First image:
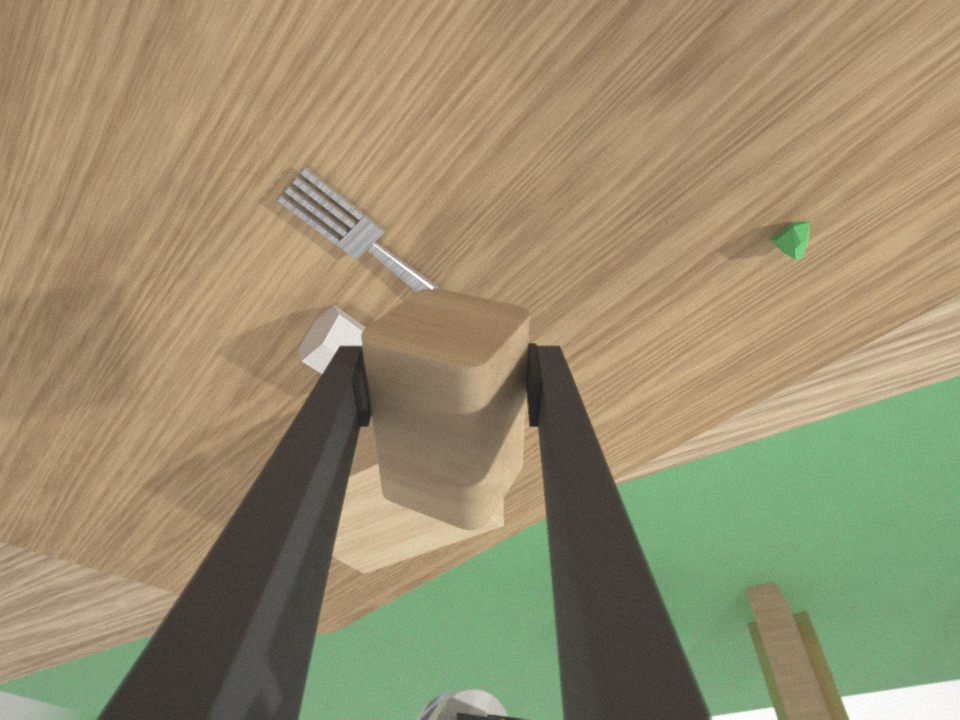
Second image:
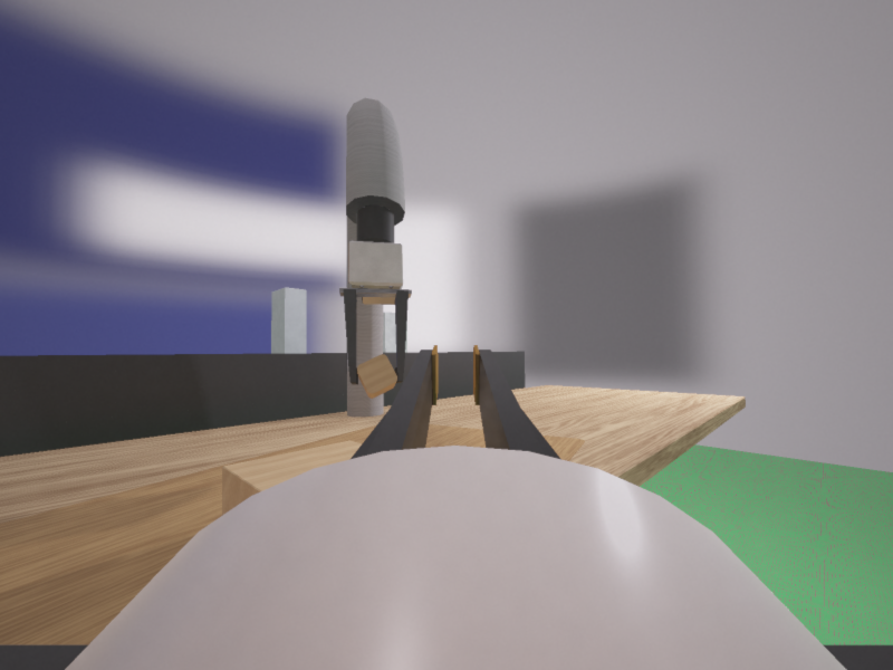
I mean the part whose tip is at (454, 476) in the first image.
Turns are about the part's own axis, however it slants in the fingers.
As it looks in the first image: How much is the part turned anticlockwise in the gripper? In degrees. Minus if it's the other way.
-26
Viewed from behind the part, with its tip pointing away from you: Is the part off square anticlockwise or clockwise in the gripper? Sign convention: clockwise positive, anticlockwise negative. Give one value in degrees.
26
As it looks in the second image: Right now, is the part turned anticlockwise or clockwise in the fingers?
anticlockwise
